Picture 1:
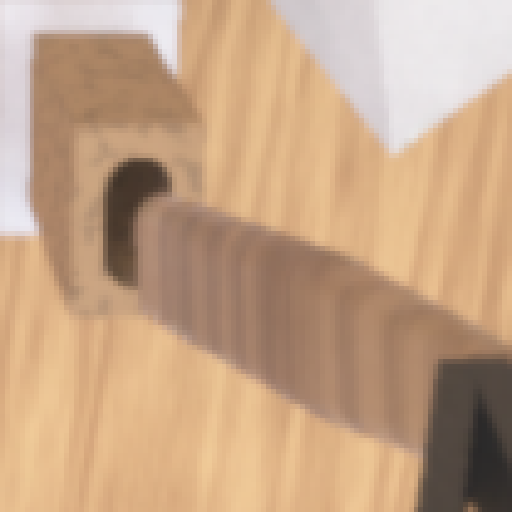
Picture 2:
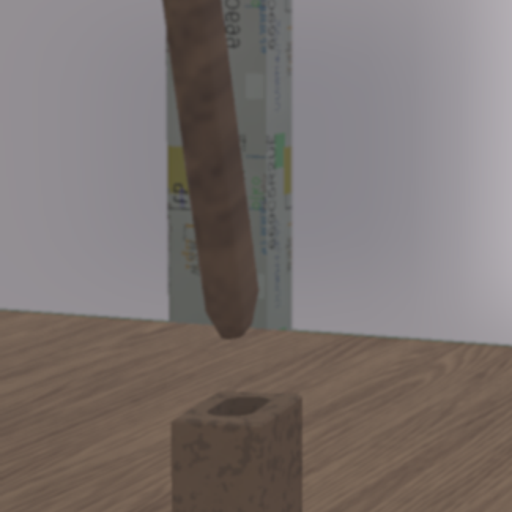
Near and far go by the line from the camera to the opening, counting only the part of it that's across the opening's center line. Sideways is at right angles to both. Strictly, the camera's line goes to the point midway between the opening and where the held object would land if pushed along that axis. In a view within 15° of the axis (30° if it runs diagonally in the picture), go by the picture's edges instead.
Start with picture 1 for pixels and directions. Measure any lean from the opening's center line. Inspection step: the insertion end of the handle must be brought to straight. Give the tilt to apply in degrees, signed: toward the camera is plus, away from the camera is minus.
9°

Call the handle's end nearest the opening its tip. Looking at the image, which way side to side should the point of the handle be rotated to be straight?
Right

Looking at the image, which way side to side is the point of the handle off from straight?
Left

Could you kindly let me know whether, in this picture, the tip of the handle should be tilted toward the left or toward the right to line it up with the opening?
The tip should be tilted toward the right.
